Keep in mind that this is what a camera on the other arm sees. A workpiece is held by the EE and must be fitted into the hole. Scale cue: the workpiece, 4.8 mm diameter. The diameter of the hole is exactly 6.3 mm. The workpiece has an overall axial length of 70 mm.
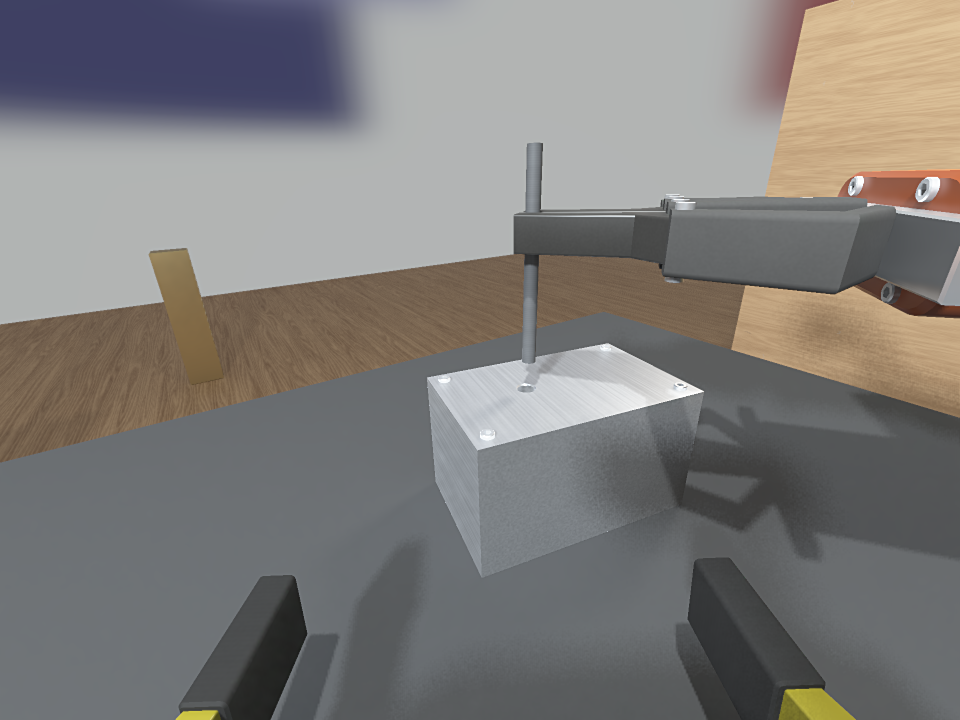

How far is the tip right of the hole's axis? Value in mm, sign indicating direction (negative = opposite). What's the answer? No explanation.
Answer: 0.8

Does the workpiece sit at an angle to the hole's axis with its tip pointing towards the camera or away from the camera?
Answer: towards

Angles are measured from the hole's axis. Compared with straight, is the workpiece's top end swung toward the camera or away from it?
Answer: The top end is swung away from the camera.
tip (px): (528,361)
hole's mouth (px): (526,388)
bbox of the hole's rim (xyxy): [517, 384, 534, 391]
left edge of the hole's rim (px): (517,387)
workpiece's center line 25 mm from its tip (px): (530,292)
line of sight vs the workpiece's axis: 68°
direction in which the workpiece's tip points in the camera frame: [0.02, 0.93, 0.36]
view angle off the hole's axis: 63°
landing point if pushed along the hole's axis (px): (528,388)
